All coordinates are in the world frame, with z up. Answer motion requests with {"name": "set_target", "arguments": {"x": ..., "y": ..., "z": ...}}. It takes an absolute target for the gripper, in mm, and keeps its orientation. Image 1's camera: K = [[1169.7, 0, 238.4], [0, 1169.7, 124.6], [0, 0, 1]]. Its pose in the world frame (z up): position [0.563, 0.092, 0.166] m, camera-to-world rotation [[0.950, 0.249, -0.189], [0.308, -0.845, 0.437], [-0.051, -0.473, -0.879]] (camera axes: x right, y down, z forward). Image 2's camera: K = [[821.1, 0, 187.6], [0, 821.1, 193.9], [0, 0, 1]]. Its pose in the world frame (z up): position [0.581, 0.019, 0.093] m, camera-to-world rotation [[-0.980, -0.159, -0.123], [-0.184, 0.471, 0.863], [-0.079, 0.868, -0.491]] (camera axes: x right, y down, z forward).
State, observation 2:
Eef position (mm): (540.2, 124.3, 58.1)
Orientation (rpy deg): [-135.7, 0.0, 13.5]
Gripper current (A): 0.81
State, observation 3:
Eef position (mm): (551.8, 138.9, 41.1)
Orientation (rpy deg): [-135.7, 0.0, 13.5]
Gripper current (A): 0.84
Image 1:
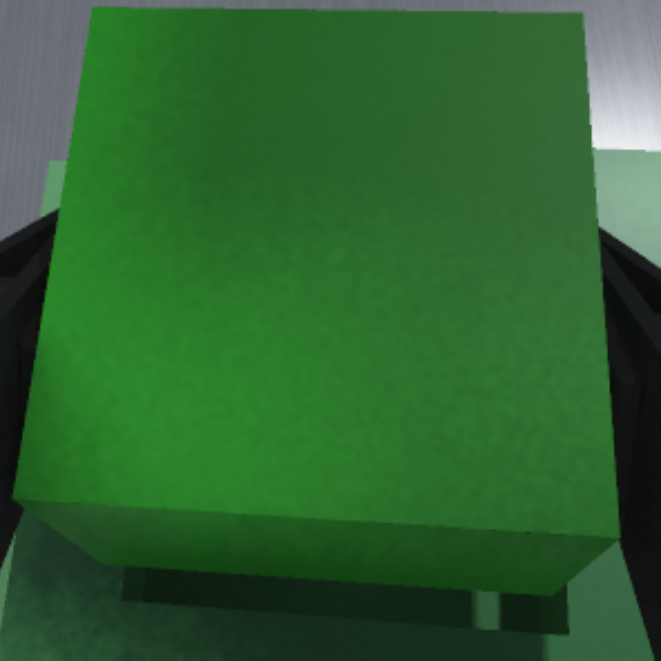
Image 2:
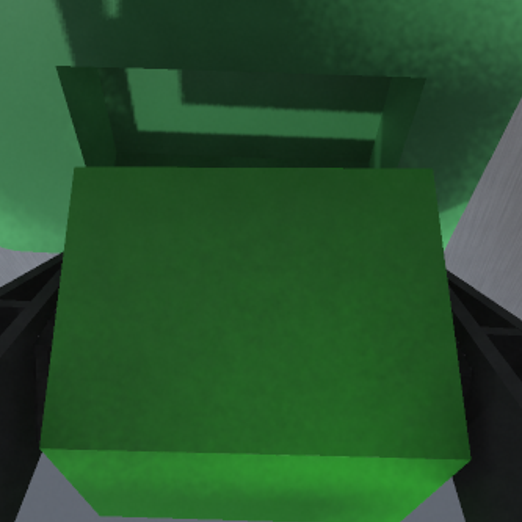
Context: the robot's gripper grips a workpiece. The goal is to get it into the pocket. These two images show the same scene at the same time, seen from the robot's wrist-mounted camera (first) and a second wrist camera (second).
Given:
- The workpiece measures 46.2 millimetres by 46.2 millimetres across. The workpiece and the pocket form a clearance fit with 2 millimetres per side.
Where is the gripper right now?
(551.8, 138.9, 41.1)

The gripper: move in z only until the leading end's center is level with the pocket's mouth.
{"name": "set_target", "arguments": {"x": 551.8, "y": 138.9, "z": 27.2}}
